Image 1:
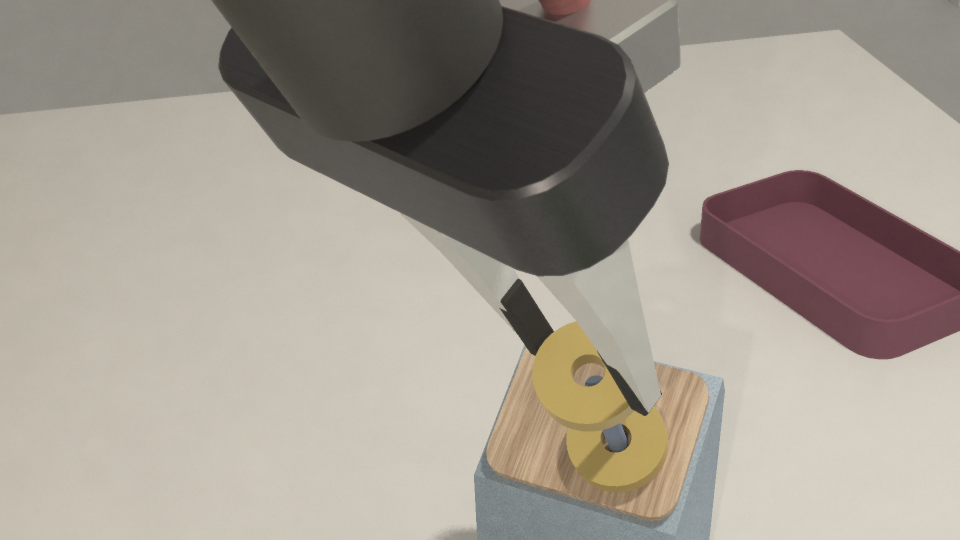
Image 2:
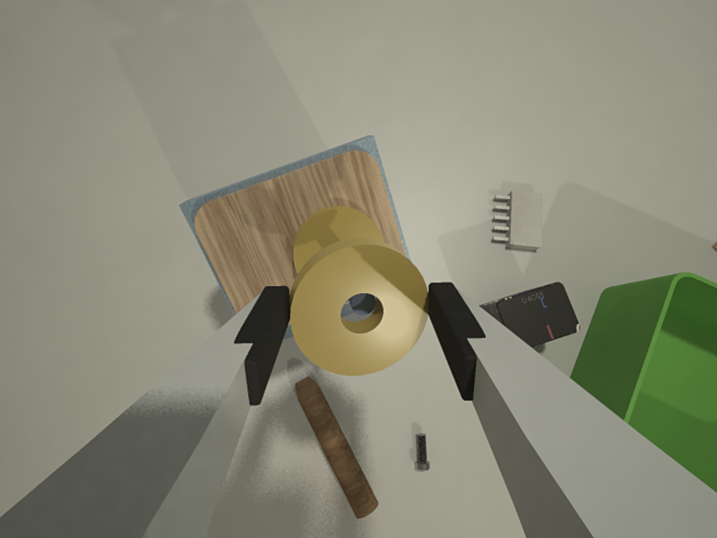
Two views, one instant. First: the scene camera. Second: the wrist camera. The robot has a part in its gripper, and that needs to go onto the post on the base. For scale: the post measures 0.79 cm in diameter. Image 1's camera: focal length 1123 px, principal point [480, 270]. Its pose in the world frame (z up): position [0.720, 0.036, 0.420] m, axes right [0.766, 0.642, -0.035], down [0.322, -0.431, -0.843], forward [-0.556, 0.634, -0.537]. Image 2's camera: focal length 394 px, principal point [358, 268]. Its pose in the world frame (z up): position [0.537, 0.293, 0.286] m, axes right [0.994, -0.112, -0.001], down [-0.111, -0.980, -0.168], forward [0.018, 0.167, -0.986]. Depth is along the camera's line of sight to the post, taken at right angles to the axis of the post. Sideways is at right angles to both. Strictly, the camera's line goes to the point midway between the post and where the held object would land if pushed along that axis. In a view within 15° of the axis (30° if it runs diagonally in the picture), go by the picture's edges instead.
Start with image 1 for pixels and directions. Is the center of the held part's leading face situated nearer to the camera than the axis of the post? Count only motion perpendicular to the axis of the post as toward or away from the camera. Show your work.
Image 1: leading end at [590, 379], post at [595, 385]
Image 2: leading end at [356, 302], post at [363, 303]
Let g be the gap along the axis, d the offset away from image 1's camera, and s the offset to the right in image 1
s ≈ -0.7 mm
In image 1 it looks 2.7 mm out along the axis: 0.42 g + 0.91 d = 2.7
In image 2 it looks -1.1 mm out along the axis: 0.43 g - 0.76 d - 0.49 s = -1.1
Solving: g = 1.0 mm, d = 2.5 mm
Answer: no

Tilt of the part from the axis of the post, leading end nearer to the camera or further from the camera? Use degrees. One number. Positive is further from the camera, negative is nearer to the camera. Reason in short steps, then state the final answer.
If it were straight, the part would be seen about 26° from end-on
It's seen about 24° from end-on
Its rear end leans 26 - 24 = 2° nearer to the camera, so its leading end points further from the camera
Answer: 2

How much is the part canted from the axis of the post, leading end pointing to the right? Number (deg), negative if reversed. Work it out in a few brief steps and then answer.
Leading end at [590, 379]
10 mm back along its center line: [587, 368]
If it were straight, that would be at [586, 367]
The difference has a component of 0.8 px to the right
At about 2.82 px/mm, that's 0.8 / 2.82 = 0.3 mm
Its rear end leans asin(0.3 / 10) = 2° that way, so its leading end points to the left
Answer: -2

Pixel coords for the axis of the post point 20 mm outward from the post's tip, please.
[586, 362]

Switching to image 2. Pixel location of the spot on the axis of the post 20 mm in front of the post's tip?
[378, 333]

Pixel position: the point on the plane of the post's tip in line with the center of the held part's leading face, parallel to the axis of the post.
[355, 301]

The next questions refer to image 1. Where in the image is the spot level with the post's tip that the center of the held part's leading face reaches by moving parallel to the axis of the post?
[591, 380]

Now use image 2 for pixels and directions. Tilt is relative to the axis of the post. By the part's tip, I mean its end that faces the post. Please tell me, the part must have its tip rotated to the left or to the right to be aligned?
To the right.

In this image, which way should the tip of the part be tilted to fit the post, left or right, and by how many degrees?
Right, 2 degrees
